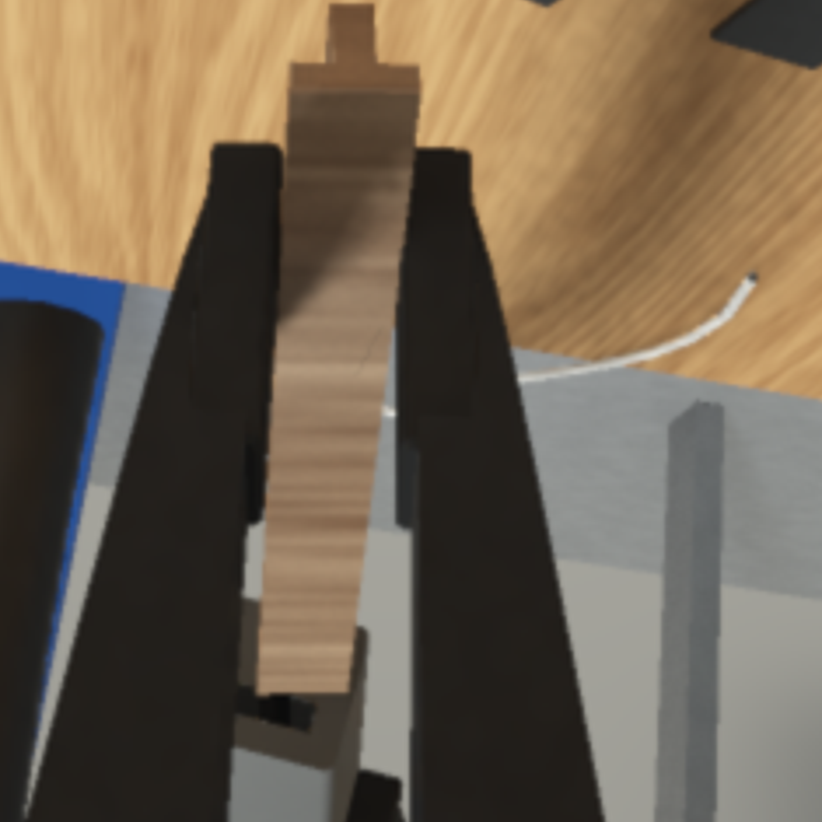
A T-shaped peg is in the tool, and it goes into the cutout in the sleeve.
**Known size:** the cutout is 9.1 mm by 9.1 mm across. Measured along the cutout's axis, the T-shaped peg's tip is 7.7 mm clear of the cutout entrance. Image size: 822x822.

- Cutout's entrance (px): [278, 679]
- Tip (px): [301, 652]
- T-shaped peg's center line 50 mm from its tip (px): [327, 348]
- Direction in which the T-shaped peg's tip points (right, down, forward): [-0.07, 0.74, 0.67]
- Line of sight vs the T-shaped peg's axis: 28 deg
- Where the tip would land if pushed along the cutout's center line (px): [301, 688]

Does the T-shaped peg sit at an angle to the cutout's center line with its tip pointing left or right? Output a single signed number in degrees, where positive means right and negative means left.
-2

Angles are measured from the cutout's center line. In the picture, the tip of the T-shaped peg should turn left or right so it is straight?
right

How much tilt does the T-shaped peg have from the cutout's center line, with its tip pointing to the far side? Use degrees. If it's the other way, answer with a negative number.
0

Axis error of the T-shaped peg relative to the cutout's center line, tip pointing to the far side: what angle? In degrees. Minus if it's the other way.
0

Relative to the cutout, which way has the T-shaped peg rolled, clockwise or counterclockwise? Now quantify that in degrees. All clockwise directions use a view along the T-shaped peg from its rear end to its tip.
Counterclockwise, 17 deg

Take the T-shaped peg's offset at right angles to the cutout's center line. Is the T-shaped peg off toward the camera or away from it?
toward
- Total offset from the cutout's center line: 2.5 mm
